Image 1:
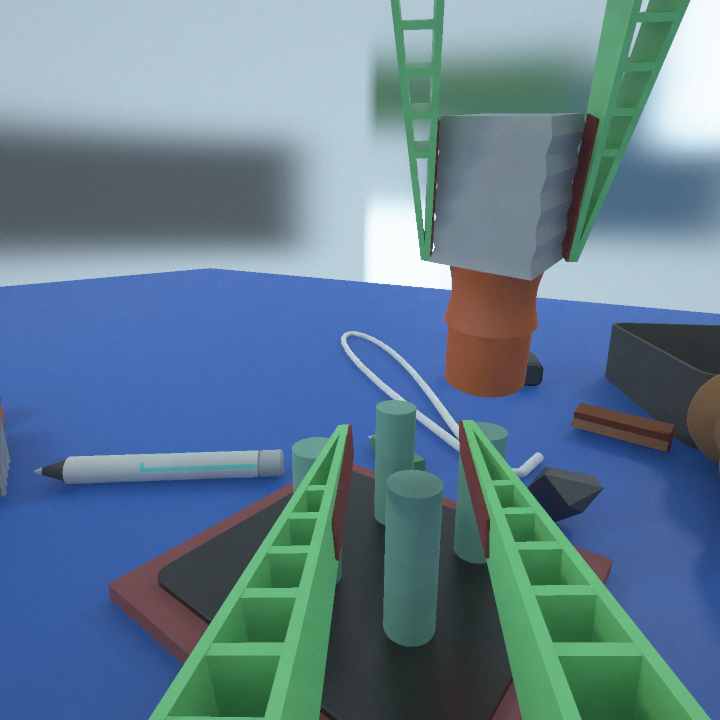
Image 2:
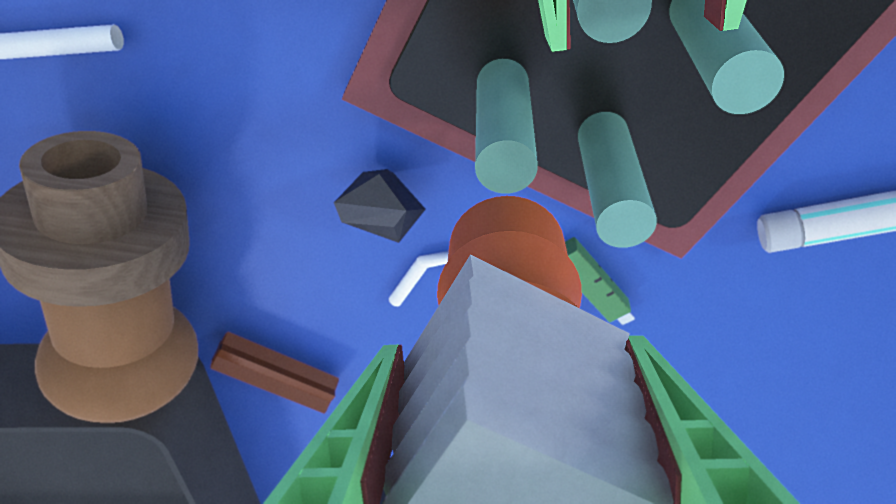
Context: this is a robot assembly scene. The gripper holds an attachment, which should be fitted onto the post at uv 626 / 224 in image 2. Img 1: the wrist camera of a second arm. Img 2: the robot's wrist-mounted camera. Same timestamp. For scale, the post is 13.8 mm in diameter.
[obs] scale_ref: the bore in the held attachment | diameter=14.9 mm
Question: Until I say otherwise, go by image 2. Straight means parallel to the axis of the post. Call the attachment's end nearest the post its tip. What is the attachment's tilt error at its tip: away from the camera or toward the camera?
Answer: The tip is off by 12° away from the camera.
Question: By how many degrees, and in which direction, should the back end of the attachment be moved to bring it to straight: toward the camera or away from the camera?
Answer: 12°, away from the camera
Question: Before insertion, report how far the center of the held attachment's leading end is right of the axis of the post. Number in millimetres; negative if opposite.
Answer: -27.0
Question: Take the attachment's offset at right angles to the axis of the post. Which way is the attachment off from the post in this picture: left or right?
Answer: left
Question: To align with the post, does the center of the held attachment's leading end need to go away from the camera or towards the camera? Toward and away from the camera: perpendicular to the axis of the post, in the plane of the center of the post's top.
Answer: Away
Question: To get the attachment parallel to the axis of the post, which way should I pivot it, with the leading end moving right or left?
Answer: Right
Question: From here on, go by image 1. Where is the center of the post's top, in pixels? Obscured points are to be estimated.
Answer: (396, 407)
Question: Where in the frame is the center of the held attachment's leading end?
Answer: (483, 377)
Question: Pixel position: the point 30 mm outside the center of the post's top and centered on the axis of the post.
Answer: (398, 321)
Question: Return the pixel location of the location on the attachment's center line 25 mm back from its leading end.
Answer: (491, 304)
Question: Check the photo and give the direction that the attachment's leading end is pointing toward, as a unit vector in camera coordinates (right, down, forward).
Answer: [0.02, 0.89, 0.46]
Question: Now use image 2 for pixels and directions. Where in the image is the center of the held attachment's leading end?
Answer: (506, 248)
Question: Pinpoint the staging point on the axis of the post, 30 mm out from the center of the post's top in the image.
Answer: (649, 314)
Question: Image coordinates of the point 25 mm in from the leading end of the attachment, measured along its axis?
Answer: (509, 309)
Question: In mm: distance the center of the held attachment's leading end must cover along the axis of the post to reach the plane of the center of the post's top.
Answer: 13.2 mm
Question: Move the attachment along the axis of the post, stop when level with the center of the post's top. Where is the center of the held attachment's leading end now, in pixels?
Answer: (505, 212)
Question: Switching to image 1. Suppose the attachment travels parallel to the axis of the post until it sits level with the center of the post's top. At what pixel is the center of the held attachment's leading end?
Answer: (481, 415)
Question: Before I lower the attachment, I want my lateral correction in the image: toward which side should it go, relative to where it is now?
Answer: The left.
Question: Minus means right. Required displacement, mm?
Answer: 28.2 mm
